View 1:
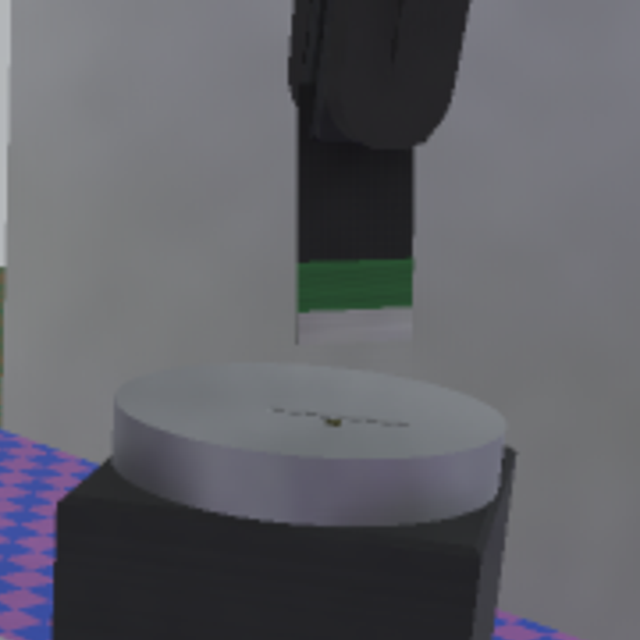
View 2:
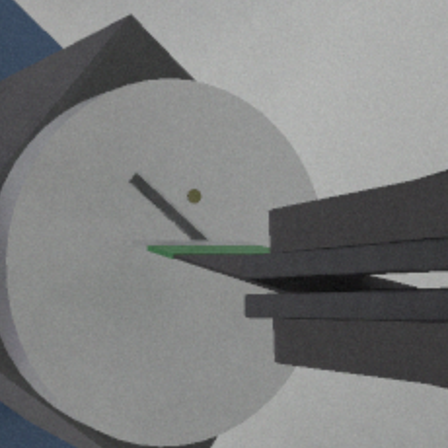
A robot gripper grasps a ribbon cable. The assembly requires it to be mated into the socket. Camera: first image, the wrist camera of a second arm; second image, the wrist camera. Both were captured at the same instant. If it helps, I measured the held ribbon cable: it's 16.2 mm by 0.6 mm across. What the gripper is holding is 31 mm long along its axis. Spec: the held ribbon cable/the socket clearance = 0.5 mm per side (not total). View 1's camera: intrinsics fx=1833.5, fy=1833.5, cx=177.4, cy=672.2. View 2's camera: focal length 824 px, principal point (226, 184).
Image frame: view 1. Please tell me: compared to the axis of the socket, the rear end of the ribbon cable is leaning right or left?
Left
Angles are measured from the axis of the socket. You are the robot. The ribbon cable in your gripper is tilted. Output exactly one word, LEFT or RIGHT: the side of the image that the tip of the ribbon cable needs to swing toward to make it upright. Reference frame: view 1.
LEFT
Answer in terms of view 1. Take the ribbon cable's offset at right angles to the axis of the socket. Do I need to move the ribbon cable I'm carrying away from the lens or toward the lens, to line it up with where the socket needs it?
I need to move it toward the lens.
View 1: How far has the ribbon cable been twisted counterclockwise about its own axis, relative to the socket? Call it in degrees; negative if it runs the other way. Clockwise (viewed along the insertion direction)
38
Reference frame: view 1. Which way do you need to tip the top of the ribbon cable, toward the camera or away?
toward
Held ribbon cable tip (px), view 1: (355, 342)
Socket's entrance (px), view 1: (339, 416)
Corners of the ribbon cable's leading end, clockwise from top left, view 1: (297, 345), (409, 338), (411, 339), (299, 345)
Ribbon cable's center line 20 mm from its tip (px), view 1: (356, 177)
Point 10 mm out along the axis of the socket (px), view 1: (346, 337)
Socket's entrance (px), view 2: (178, 218)
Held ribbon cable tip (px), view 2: (189, 242)
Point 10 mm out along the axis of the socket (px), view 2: (217, 216)
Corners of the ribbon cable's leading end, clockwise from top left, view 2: (132, 240), (241, 240), (241, 245), (131, 245)
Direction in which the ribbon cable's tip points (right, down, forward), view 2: [-0.55, -0.09, 0.83]
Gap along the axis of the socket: 8.6 mm
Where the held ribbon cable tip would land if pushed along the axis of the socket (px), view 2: (156, 242)
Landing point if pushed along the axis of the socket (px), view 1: (349, 409)
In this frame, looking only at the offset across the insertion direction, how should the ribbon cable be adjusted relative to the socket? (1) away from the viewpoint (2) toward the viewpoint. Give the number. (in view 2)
1
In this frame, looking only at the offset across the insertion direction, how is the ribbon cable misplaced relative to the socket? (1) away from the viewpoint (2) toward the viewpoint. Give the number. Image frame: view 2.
2
